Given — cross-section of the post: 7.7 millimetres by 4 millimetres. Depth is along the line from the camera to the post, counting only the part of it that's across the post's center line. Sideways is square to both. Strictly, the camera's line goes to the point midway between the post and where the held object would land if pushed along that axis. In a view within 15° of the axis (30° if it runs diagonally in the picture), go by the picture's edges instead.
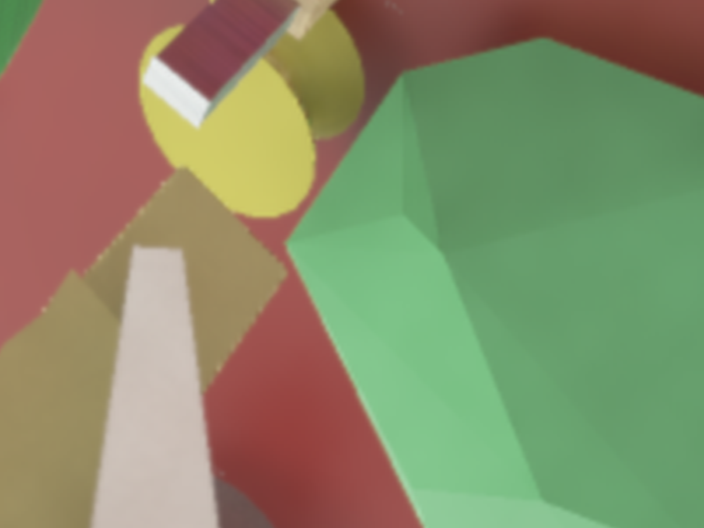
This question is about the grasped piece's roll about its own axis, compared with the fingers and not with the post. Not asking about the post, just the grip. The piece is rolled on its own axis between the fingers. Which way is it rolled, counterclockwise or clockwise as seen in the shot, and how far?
Clockwise, 23.8°

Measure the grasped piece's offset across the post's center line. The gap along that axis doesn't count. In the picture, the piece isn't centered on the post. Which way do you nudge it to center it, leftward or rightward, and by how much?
Leftward, 12.3 mm

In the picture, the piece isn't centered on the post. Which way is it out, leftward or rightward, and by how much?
Rightward, 12.3 mm

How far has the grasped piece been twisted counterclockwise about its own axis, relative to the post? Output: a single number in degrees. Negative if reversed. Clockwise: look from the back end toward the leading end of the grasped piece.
-7.6

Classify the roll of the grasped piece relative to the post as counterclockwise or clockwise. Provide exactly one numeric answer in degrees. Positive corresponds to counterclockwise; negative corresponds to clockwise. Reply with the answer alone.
-7.6

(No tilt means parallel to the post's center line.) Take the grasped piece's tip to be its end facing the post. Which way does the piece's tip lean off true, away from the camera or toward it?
Toward

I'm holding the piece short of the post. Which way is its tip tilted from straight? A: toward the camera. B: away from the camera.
A
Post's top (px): [175, 91]
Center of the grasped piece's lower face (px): [218, 237]
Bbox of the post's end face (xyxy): [143, 56, 209, 127]
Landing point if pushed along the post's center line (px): [281, 157]
